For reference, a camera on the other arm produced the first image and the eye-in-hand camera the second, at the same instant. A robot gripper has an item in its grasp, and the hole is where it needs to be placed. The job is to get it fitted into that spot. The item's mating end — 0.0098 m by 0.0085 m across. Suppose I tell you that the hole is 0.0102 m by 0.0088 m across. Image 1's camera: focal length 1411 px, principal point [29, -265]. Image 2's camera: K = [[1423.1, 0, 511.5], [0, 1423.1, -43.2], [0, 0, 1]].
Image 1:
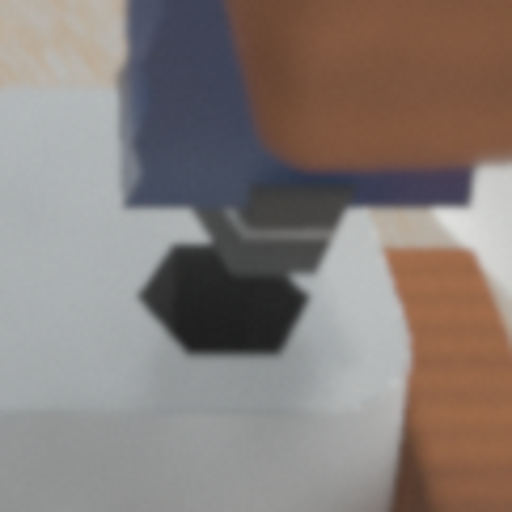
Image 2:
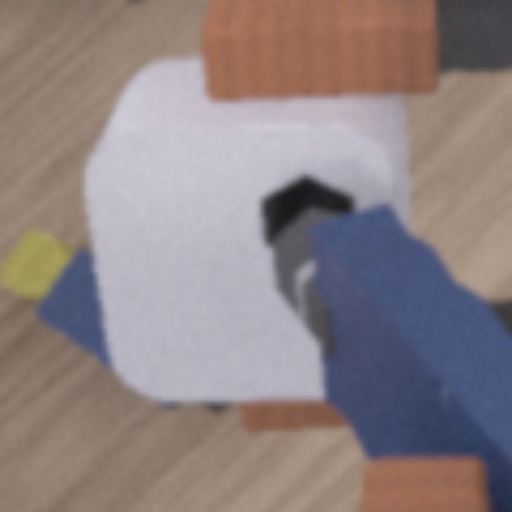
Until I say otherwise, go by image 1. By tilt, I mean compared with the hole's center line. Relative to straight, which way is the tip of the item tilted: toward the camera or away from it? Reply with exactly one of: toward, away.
away
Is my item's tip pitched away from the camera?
Yes.
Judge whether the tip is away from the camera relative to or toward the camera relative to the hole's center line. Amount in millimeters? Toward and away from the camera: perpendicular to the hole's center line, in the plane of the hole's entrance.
toward, 1.1 mm
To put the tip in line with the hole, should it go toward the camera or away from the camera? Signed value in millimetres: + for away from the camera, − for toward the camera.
1.1
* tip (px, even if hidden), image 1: [266, 205]
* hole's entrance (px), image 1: [223, 297]
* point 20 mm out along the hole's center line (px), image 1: [240, 22]
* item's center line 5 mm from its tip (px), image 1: [277, 172]
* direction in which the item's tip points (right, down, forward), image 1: [0.00, 0.63, 0.78]
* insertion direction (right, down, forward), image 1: [0.00, 0.93, 0.36]
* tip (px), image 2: [312, 250]
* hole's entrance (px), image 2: [309, 221]
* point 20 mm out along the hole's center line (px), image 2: [282, 343]
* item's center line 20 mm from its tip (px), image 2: [407, 363]
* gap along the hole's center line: 8.3 mm
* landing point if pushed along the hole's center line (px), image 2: [322, 204]
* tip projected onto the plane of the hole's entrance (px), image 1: [257, 314]
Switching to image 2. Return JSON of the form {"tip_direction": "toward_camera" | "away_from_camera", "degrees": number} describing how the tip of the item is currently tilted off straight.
{"tip_direction": "away_from_camera", "degrees": 8}
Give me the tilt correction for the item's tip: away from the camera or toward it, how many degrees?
Toward the camera, 8°
